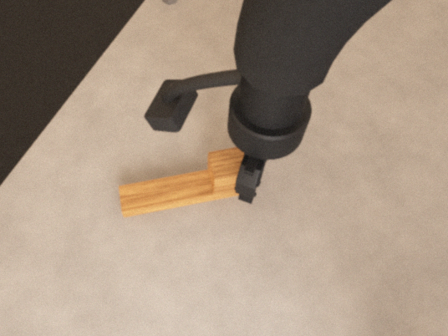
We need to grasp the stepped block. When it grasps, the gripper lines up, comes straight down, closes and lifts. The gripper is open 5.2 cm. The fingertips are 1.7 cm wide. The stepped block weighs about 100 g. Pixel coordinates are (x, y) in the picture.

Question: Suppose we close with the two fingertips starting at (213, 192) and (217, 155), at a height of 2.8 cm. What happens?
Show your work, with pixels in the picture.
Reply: Way in: clear.
The fingers overlap it by 3.2 cm from their tips.
Width at the pads: 4.0 cm
Once gripped, the pads press on it about 10° from head-on.
Weight: about 100 g
Center of mass: (202, 181), 1.5 cm horizontally from the middle of where it's gripped
The pads can hold that.
Answer: It's held firmly, and lifts cleanly.
